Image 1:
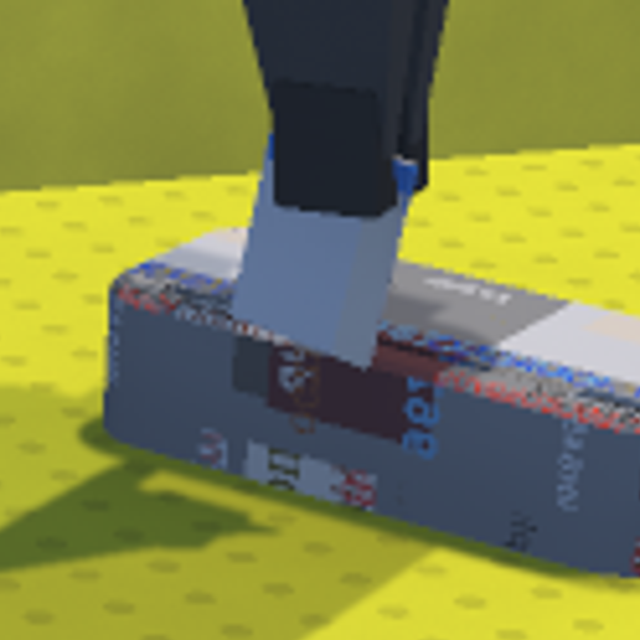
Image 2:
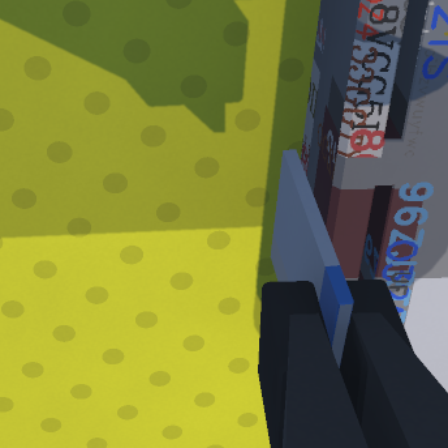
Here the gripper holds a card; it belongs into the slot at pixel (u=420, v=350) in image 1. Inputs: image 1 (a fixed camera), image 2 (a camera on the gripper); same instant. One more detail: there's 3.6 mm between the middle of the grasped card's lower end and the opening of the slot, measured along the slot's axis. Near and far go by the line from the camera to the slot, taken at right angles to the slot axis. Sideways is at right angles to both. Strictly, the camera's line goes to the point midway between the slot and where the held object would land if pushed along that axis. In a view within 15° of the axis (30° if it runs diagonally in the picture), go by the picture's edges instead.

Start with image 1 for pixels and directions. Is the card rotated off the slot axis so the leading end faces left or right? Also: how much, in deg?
9° left
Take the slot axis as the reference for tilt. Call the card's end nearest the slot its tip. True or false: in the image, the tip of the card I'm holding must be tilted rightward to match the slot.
True
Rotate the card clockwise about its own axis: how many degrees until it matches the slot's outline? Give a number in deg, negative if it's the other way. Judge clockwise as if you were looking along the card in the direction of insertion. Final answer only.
2
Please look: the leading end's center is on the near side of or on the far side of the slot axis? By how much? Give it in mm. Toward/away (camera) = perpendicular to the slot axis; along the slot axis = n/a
10.7 mm to the near side
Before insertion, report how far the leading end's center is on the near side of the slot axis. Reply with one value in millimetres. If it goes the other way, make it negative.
10.7
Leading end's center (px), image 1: [299, 341]
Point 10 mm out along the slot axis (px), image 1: [425, 288]
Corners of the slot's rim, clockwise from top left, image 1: [346, 335], [355, 330], [495, 366], [486, 371]
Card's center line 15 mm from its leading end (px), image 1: [321, 247]
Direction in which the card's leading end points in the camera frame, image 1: [-0.22, 0.83, 0.51]
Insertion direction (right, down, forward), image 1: [-0.07, 0.85, 0.51]
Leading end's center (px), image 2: [282, 204]
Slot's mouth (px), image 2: [373, 244]
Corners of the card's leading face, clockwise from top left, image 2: [282, 149], [295, 148], [281, 254], [270, 255]
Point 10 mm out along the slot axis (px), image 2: [388, 281]
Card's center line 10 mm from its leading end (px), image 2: [296, 247]
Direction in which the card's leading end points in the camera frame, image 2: [-0.14, -0.63, 0.76]
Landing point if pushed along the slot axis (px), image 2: [278, 192]
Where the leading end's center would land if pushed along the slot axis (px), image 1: [297, 364]
